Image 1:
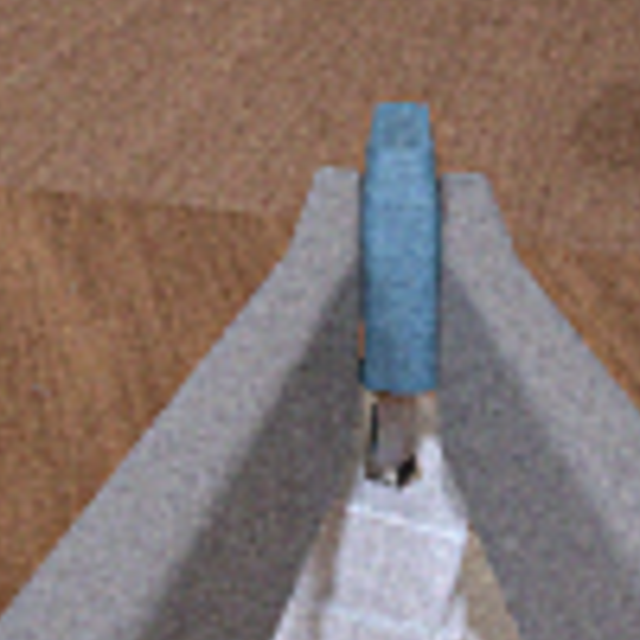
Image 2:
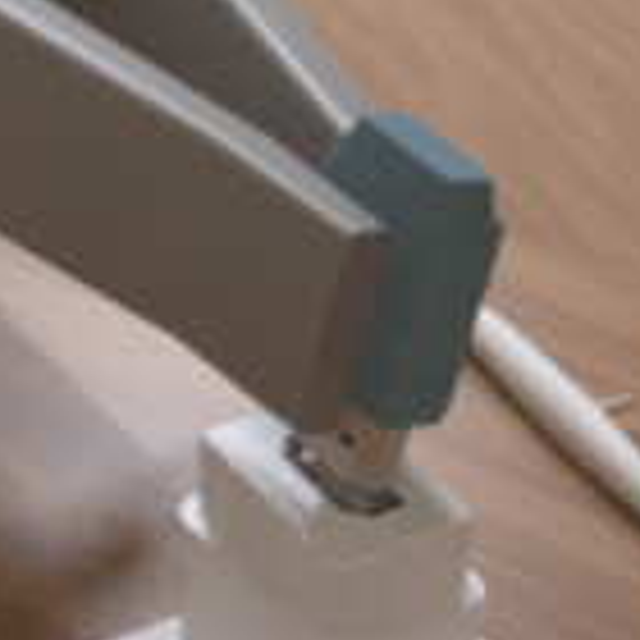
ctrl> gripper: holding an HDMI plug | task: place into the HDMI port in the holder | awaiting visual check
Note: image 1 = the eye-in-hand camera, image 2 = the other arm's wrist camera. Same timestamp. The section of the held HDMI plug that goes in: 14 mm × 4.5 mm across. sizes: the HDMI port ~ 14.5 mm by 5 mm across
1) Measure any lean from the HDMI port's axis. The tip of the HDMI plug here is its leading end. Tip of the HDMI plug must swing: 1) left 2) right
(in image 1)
1

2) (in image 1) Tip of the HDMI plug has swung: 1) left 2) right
2
